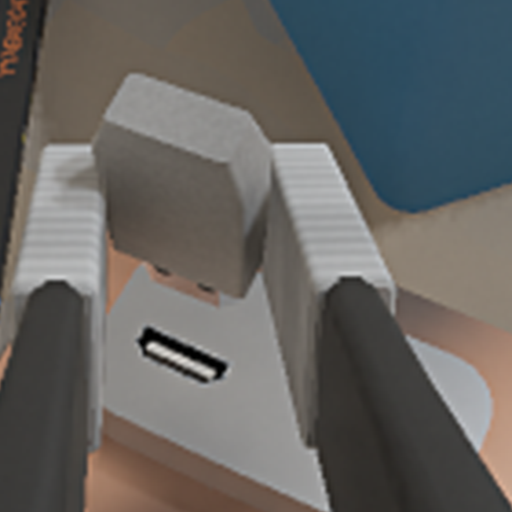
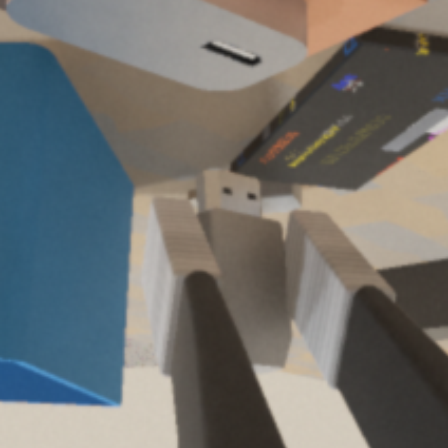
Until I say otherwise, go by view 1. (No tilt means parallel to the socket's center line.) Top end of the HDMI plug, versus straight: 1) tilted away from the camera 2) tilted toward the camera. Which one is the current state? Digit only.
2

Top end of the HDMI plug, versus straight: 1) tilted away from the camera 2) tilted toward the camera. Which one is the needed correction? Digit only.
1

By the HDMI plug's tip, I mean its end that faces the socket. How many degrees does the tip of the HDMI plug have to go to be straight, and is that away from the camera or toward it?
5°, toward the camera

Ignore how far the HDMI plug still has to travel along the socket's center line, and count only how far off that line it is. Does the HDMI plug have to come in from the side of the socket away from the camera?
No

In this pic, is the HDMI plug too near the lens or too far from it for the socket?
Too near

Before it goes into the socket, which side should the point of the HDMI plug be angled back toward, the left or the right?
It should be angled back toward the left.

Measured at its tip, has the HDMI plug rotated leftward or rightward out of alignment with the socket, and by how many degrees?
Rightward, 4°

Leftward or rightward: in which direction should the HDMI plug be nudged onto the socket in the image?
Leftward

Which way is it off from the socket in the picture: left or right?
Right
